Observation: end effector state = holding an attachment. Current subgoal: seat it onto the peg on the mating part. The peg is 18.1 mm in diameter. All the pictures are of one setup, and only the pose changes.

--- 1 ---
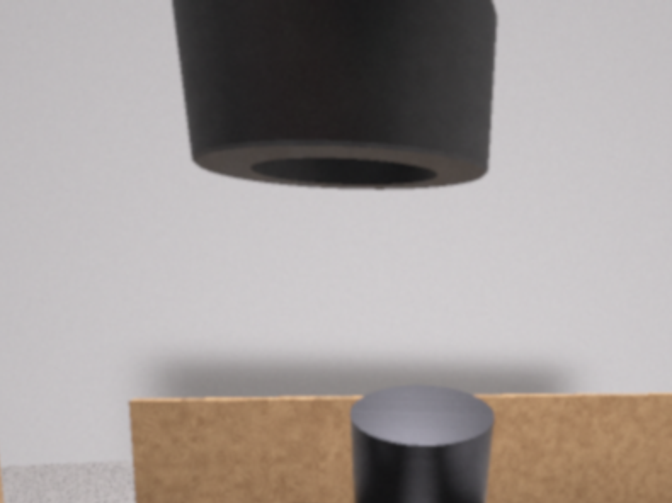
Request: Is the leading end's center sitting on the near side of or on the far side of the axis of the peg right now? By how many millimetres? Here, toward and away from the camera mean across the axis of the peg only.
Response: 1.1 mm to the near side

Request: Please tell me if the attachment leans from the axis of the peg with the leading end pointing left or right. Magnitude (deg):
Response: 0°

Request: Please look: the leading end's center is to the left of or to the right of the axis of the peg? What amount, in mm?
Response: 8.4 mm left

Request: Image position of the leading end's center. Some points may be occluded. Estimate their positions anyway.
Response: (346, 173)

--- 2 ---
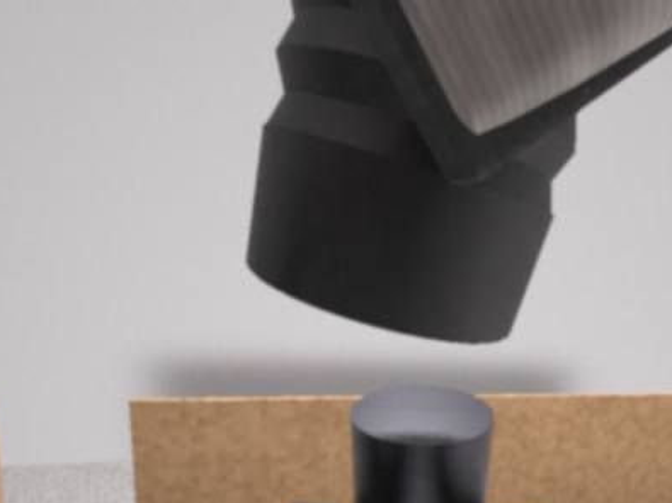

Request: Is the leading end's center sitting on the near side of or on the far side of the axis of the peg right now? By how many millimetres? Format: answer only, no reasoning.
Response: 3.0 mm to the near side

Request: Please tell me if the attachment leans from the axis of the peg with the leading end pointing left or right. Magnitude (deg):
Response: 14° left

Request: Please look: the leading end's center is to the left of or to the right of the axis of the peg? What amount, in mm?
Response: 4.6 mm left

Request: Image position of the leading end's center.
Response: (384, 294)

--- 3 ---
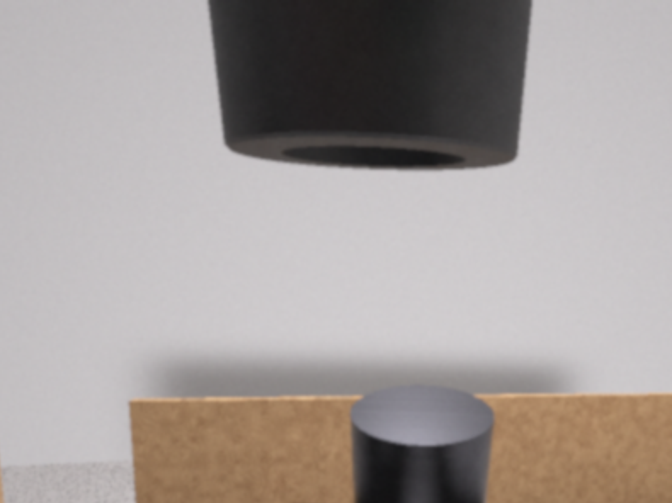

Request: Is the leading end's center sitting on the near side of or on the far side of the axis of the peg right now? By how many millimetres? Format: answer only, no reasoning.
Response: 0.4 mm to the near side

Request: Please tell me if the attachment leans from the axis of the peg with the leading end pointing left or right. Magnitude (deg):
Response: 0°

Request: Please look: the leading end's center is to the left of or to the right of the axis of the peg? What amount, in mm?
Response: 5.6 mm left

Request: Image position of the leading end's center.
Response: (374, 158)

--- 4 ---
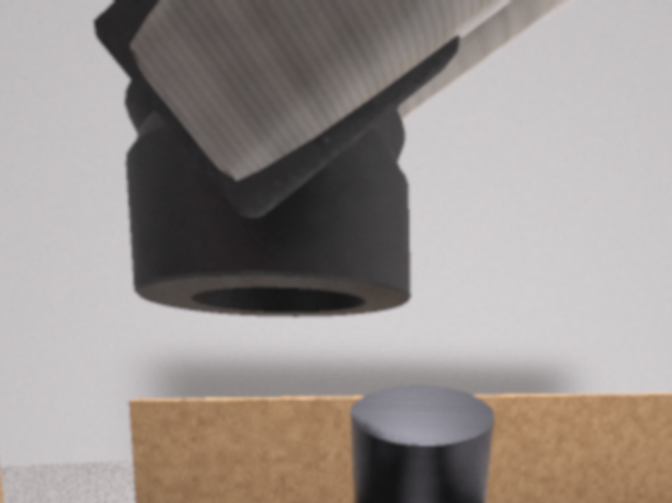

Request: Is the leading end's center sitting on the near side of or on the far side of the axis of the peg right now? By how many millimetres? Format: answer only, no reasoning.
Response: 0.1 mm to the near side

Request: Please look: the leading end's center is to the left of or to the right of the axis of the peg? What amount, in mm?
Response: 15.9 mm left

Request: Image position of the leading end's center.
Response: (283, 302)

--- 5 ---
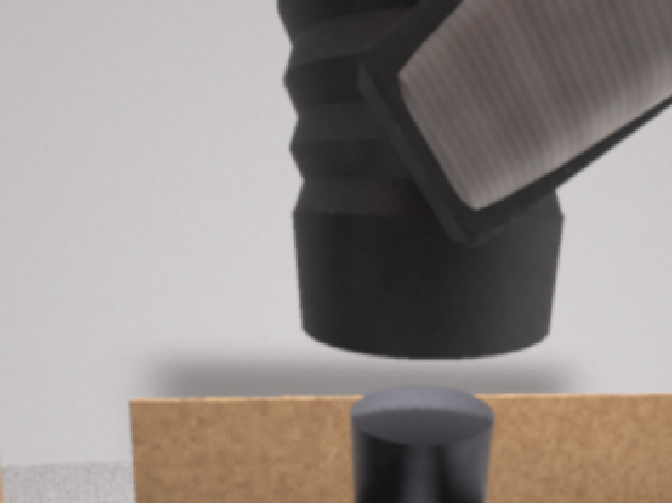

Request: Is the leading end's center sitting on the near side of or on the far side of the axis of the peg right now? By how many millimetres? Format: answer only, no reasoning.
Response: 0.1 mm to the far side

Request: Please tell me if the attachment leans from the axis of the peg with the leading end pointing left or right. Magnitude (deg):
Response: 0°

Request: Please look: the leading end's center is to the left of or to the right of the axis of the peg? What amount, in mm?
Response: 0.0 mm

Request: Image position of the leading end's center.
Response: (425, 323)
